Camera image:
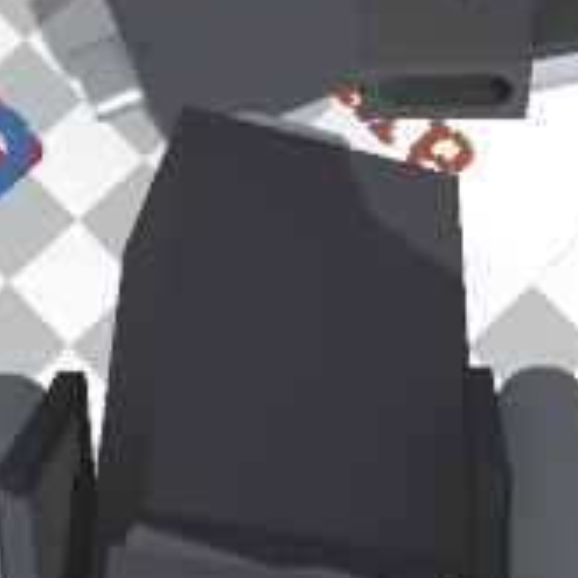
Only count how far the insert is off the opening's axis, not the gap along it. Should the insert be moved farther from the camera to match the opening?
Yes
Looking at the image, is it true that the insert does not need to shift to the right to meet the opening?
No
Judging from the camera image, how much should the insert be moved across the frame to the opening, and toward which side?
14.3 mm toward the right
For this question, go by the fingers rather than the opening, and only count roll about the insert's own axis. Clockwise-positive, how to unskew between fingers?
-22°
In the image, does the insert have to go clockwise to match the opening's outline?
No.
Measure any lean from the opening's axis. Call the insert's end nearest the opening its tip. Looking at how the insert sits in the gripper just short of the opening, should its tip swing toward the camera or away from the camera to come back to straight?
Its tip should swing 8° toward the camera.
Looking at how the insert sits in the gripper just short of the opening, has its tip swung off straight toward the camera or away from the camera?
Its tip has swung 8° away from the camera.
